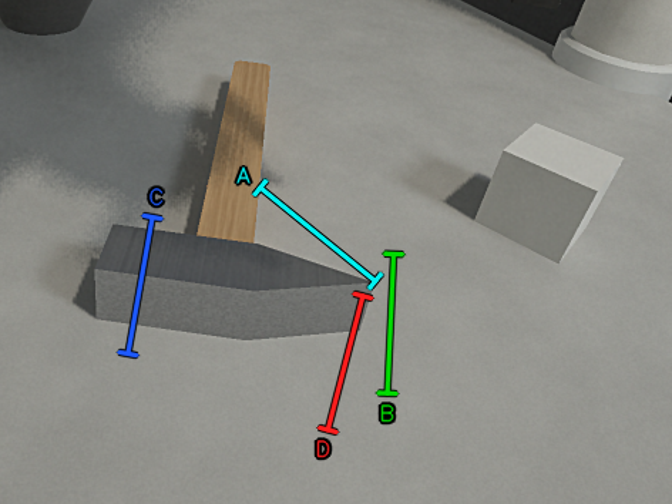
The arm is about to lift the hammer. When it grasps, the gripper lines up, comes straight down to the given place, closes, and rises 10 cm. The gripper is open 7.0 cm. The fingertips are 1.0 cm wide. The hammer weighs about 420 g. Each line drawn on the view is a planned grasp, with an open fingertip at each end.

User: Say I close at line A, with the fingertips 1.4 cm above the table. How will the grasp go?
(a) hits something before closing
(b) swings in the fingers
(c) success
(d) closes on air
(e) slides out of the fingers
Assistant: a
